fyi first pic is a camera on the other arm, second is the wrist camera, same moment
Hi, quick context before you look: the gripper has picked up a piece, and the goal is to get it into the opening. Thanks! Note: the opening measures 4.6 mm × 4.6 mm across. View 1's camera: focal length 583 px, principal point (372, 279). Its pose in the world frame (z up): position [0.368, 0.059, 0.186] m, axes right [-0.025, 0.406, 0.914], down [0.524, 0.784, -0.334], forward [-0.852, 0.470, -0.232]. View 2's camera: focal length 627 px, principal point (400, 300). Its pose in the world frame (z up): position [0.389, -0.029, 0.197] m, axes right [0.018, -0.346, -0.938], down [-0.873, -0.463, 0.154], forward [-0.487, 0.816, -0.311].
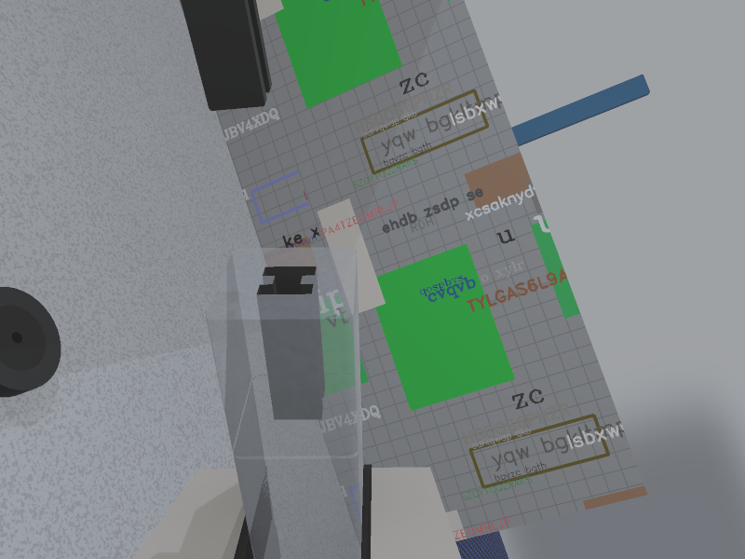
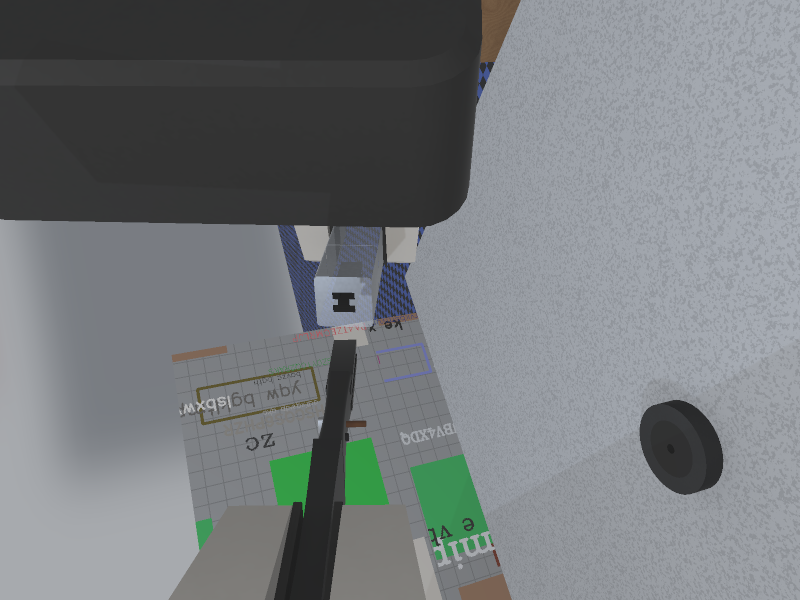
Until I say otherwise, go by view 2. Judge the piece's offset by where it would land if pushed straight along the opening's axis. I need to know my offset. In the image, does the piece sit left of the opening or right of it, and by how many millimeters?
Right of it, 2.5 mm
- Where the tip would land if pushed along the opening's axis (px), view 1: (264, 271)
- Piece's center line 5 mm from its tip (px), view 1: (226, 29)
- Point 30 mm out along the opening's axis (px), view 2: (320, 391)
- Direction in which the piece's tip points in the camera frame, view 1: [0.08, 0.79, 0.61]
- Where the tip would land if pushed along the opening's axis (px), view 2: (354, 308)
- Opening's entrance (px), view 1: (287, 279)
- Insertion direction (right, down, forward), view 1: [0.01, 0.85, 0.52]
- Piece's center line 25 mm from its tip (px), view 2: (335, 427)

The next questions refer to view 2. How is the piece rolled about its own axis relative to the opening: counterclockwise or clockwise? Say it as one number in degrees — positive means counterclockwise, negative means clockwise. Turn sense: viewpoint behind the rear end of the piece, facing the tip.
0.7
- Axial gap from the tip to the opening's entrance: 15.2 mm

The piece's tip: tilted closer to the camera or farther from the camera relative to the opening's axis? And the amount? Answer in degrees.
6.7 deg farther

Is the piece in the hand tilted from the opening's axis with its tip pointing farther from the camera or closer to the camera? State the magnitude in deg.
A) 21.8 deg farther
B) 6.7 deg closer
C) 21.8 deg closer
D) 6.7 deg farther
D
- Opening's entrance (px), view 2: (343, 302)
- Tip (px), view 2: (345, 349)

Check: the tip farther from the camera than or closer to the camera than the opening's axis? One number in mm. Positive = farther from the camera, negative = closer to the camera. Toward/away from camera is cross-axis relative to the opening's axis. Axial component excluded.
0.8

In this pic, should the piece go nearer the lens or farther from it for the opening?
Nearer
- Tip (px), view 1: (242, 98)

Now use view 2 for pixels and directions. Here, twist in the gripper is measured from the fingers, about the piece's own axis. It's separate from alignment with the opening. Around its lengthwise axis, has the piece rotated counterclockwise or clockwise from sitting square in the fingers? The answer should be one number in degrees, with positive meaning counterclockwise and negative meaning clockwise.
1.3
